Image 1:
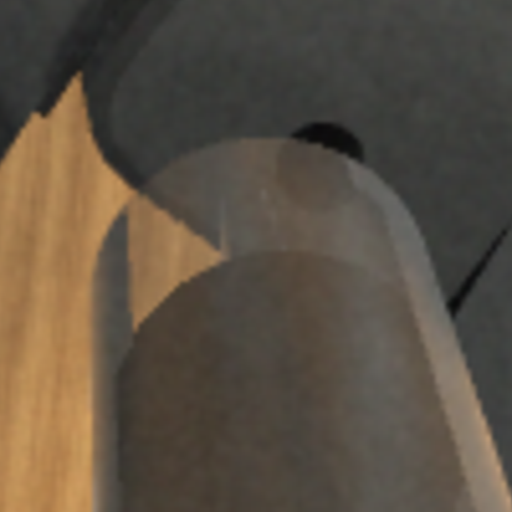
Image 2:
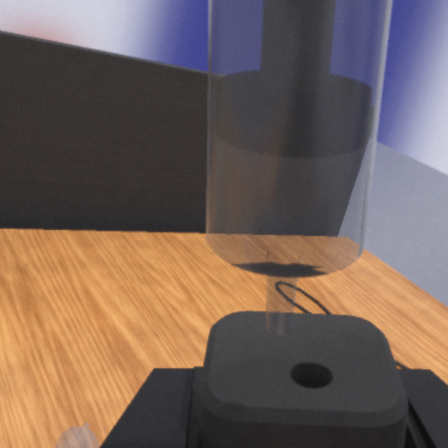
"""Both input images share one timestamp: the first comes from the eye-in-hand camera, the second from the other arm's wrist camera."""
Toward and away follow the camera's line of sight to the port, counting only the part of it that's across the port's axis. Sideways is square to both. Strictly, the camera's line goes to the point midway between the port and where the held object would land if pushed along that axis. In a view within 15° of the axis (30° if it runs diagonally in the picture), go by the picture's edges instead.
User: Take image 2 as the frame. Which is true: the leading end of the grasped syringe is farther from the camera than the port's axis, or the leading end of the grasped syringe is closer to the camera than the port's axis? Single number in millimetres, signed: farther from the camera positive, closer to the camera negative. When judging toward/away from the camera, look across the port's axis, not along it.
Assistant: -4
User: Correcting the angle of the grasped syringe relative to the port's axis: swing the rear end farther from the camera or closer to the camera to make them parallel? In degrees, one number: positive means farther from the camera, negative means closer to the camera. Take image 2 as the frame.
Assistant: +5
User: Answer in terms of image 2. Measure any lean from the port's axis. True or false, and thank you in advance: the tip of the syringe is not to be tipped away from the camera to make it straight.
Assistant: True
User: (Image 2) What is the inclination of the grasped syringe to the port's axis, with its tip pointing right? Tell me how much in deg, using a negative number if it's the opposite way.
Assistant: -1
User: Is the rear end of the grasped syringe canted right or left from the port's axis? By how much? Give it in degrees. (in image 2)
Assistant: 1° right
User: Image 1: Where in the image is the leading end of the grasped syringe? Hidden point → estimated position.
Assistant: (245, 208)
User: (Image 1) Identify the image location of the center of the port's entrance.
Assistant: (321, 167)
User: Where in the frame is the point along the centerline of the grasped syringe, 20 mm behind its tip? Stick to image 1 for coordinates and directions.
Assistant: (268, 337)
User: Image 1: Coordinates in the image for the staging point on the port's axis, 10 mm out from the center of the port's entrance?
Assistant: (342, 210)
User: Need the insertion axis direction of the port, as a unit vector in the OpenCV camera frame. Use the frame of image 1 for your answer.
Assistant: [-0.12, -0.15, 0.98]
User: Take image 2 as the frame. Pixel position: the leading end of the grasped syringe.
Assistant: (279, 327)
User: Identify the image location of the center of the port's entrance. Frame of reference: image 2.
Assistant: (311, 374)
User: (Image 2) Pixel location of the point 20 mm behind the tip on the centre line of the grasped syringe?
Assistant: (287, 199)
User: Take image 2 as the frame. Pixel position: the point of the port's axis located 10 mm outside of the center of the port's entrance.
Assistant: (315, 316)
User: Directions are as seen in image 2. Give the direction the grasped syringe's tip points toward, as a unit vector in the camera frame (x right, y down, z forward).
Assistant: [-0.04, 0.94, 0.34]
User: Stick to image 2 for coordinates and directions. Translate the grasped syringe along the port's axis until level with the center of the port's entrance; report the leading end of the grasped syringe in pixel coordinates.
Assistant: (276, 388)
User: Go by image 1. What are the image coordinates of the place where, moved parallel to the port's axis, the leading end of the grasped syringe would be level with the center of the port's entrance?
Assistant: (229, 165)
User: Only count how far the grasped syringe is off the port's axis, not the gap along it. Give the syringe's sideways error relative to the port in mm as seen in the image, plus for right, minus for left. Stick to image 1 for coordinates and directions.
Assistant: -6 mm
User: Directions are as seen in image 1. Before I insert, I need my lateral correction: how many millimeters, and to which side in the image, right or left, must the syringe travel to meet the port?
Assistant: 6 mm, right
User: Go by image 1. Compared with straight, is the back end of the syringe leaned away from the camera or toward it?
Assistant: Away from the camera
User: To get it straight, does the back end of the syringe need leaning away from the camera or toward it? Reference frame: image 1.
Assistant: Toward the camera
